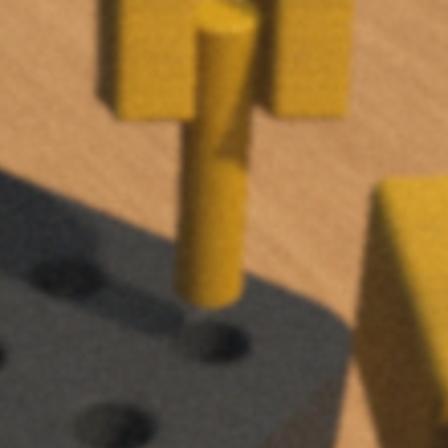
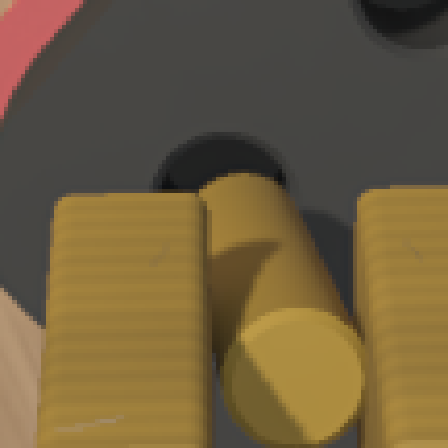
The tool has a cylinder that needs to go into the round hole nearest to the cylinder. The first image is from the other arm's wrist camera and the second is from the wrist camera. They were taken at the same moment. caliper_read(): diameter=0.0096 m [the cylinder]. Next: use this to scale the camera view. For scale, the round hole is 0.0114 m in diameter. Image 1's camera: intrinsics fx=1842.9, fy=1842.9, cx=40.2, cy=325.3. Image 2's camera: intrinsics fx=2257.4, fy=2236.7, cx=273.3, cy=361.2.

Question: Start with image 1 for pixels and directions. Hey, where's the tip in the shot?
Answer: (207, 290)

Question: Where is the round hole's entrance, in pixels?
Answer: (210, 338)

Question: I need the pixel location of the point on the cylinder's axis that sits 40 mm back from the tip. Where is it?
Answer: (220, 41)

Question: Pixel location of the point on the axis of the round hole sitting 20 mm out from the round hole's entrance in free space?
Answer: (224, 221)

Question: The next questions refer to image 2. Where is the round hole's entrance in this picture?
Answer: (225, 204)

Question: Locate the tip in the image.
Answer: (242, 228)

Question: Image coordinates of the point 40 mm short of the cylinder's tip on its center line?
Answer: (290, 363)

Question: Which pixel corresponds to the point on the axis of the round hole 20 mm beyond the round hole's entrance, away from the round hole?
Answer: (227, 267)

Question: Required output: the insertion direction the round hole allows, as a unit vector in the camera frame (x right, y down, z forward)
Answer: [-0.03, -0.31, 0.95]

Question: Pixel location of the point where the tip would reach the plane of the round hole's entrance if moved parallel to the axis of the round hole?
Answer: (240, 203)

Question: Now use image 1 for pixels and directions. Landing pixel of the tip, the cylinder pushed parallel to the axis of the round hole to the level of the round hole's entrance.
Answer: (201, 338)

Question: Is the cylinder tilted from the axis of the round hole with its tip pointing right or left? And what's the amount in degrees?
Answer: Right, 3°

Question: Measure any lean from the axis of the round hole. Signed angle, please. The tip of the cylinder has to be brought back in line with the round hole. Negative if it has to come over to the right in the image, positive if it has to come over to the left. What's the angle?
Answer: 3°

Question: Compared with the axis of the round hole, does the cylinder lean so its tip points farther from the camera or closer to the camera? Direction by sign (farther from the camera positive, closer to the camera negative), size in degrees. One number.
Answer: +3

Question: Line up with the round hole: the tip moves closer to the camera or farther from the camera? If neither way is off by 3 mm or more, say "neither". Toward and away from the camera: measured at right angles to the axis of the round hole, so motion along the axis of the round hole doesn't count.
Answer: neither
